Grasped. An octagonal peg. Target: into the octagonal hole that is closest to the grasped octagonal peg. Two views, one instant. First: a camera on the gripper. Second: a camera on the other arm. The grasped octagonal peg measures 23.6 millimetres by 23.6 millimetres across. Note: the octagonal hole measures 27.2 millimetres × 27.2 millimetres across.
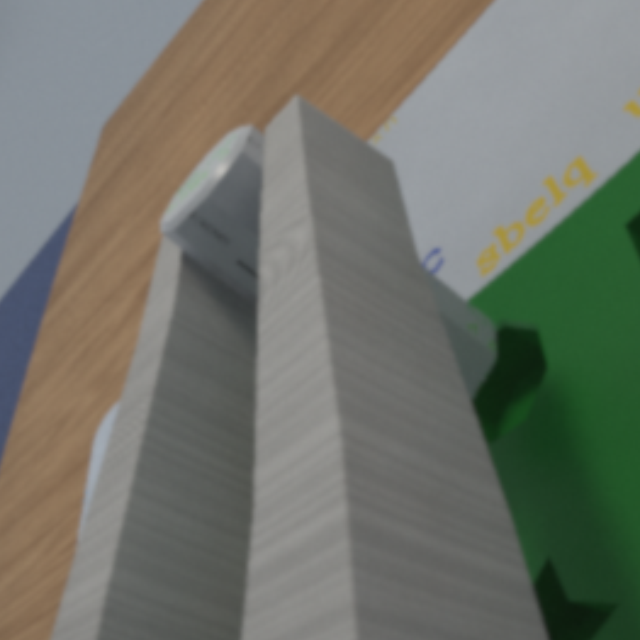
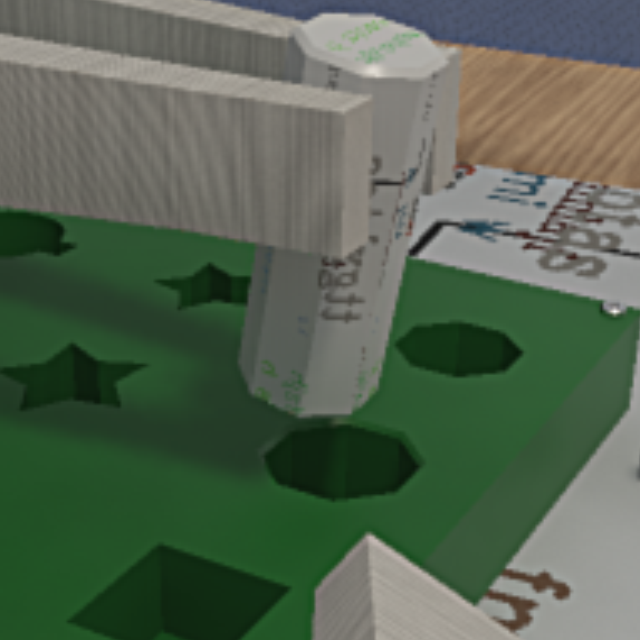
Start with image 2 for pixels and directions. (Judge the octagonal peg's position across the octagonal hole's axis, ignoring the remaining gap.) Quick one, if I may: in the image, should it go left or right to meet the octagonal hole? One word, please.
right
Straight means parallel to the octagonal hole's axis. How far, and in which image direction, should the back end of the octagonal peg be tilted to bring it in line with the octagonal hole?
8° to the left
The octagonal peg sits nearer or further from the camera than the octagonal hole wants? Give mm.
Further, 1.4 mm.
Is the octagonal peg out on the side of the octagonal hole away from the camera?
Yes
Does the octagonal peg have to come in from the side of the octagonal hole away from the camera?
Yes
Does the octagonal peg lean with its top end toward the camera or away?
toward
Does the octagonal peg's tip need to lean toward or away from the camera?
It needs to lean toward the camera.
